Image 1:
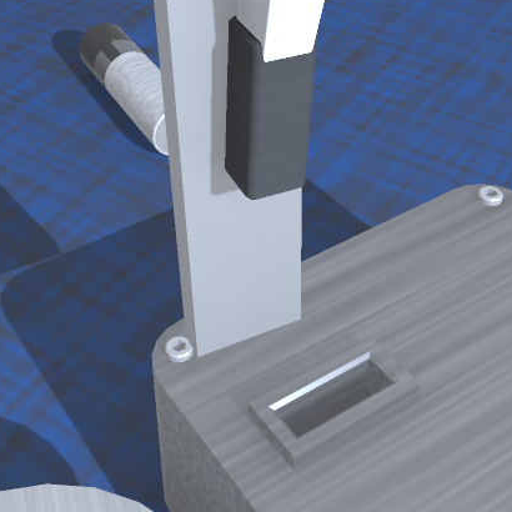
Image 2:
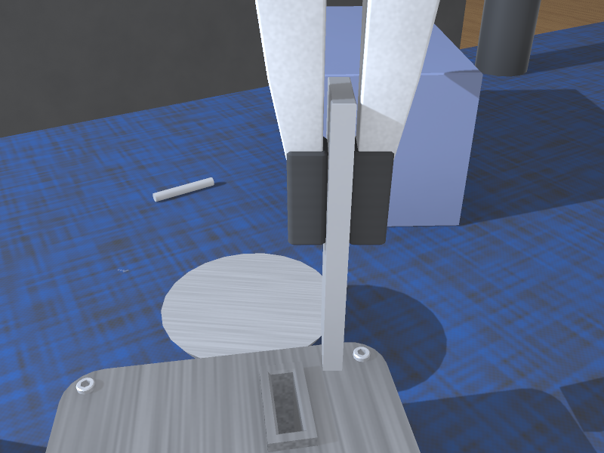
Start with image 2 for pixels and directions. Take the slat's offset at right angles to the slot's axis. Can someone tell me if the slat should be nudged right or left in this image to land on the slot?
It should be nudged left.
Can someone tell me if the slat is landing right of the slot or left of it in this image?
It's landing right of it.
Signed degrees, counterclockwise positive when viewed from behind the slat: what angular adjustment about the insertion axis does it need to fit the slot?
+9
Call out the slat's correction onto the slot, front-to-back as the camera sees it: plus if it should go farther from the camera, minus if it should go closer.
-9.3 mm
